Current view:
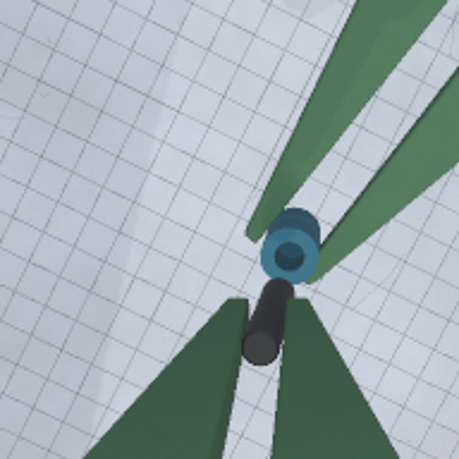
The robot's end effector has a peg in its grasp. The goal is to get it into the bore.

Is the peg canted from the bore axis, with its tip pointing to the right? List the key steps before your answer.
Tip at [278, 292]
20 mm back along its center line: [266, 327]
If it were straight, that would be at [271, 326]
The difference has a component of 3.9 px to the left
At about 5.78 px/mm, that's 3.9 / 5.78 = 0.7 mm
Its back end leans asin(0.7 / 20) = 2° that way, so its tip points to the right
So: yes
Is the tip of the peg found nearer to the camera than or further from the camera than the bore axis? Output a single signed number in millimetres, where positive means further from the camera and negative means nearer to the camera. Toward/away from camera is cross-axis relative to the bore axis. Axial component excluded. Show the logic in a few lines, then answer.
Tip at [278, 292], bore at [289, 256]
Gap along the axis ≈ 20.4 mm
Pushed straight in, it lands at [285, 265]
Its miss has a component of 9.5 px further from the camera
Scale that way ≈ 4.48 px/mm
Offset = 9.5 / 4.48 = 2.1 mm
So: 2.1
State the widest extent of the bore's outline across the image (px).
31 px
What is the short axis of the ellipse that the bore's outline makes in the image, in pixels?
29 px
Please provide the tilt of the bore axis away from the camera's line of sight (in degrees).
15 deg
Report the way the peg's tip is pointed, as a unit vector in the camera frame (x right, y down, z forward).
[0.05, -0.14, 0.99]
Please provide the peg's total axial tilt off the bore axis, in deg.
2 deg
